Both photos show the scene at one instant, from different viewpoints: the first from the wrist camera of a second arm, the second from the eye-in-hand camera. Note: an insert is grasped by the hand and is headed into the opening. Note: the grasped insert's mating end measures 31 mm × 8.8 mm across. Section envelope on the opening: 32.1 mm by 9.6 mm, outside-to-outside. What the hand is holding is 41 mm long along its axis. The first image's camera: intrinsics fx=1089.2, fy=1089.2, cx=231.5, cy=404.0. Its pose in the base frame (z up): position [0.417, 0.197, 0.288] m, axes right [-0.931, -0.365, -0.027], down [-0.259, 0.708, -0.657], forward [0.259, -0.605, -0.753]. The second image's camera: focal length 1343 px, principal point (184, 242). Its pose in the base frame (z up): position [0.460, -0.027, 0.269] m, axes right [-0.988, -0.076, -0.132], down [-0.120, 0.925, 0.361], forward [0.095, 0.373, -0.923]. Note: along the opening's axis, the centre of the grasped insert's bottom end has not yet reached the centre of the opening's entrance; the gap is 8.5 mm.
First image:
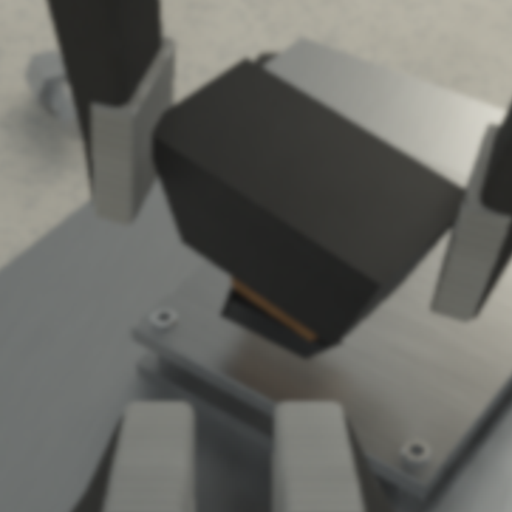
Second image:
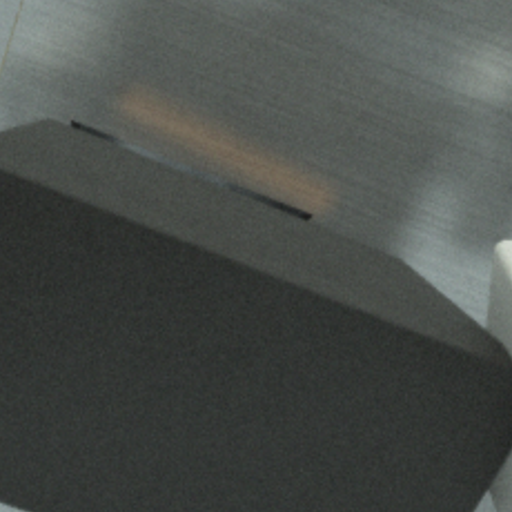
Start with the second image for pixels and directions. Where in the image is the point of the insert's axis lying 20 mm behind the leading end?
(187, 310)
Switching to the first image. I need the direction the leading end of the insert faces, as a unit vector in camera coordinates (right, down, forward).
[-0.08, 0.59, 0.81]
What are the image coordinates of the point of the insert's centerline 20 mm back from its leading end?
(294, 238)
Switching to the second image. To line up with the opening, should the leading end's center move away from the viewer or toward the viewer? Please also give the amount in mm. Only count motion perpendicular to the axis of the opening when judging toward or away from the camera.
0.1 mm toward
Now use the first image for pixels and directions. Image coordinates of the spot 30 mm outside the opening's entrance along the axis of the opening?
(274, 222)
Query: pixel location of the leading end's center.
(282, 302)
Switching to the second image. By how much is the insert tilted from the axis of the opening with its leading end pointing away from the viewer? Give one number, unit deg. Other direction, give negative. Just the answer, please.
-0.3
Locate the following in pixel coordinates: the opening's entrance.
(179, 201)
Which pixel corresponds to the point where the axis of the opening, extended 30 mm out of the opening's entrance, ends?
(140, 297)
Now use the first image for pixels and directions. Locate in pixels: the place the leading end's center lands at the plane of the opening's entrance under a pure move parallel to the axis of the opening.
(282, 329)
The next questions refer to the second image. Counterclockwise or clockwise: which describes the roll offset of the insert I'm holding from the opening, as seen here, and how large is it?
Clockwise, 3.4°.
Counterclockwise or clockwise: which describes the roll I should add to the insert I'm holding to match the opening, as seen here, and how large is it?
Counterclockwise, 3.4°.
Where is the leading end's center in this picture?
(187, 233)
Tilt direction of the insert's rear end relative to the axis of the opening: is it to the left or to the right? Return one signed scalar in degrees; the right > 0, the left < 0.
8.1
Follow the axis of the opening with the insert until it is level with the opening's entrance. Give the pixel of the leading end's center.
(196, 208)
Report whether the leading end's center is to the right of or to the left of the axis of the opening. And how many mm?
2.3 mm right
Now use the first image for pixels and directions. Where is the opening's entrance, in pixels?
(274, 325)
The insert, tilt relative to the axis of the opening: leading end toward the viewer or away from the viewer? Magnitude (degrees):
4.9° away
